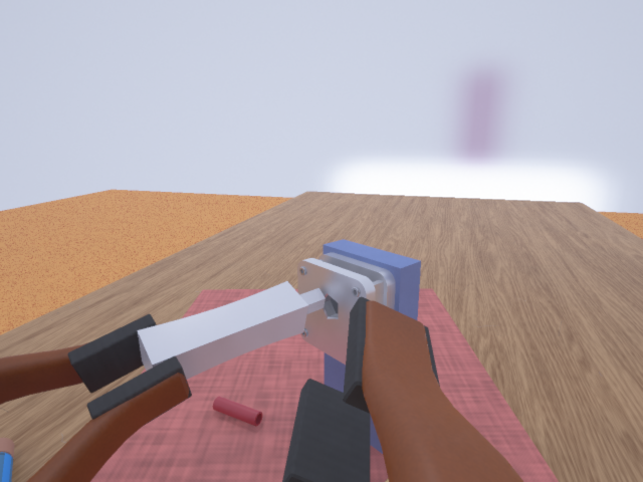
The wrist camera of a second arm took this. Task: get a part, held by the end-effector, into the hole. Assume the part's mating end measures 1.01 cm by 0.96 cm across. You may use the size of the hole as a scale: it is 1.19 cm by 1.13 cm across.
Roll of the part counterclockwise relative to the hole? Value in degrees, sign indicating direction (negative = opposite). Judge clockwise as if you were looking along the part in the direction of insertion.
-20
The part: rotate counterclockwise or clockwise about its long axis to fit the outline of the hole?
Counterclockwise
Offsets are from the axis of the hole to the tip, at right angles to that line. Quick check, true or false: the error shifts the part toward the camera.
False
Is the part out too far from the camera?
Yes
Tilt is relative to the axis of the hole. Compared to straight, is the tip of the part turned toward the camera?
Yes
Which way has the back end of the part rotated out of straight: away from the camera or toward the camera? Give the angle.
Away from the camera, 7°
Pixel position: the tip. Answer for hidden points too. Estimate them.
[319, 297]
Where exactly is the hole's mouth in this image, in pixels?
[329, 307]
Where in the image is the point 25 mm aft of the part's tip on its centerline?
[275, 314]
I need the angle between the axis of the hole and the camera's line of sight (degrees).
52
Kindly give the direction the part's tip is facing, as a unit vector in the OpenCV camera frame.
[0.81, -0.23, 0.54]
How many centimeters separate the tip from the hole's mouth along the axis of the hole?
0.11 cm
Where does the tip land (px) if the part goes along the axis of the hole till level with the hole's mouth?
[321, 296]
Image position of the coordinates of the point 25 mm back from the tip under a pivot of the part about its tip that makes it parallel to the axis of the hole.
[278, 312]
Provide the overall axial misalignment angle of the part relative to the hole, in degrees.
7
